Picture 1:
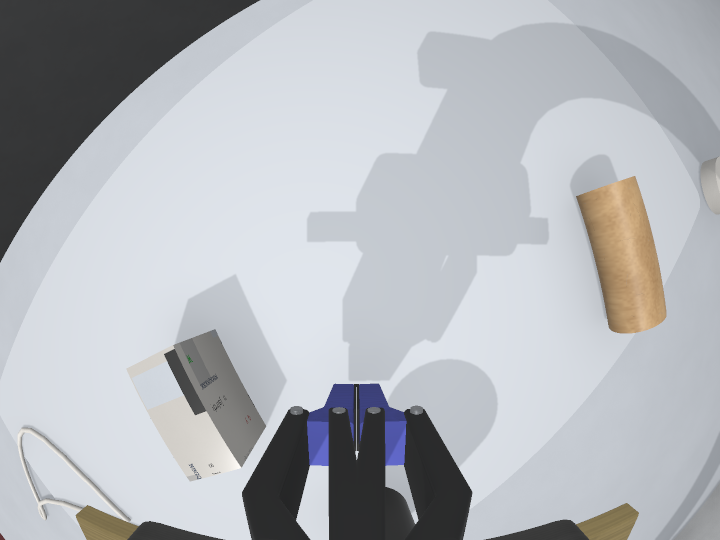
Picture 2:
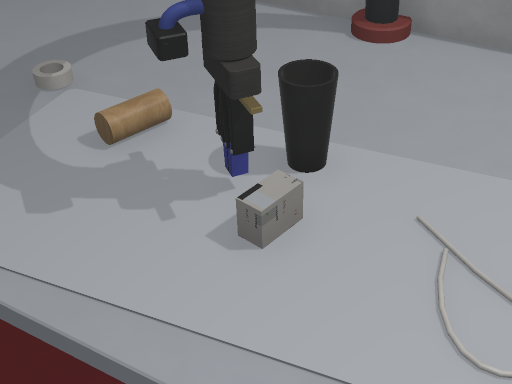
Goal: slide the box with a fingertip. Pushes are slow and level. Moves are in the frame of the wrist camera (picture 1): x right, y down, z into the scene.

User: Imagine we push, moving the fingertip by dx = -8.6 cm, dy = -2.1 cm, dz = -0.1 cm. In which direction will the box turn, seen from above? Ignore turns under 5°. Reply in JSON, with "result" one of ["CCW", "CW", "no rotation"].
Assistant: {"result": "CCW"}
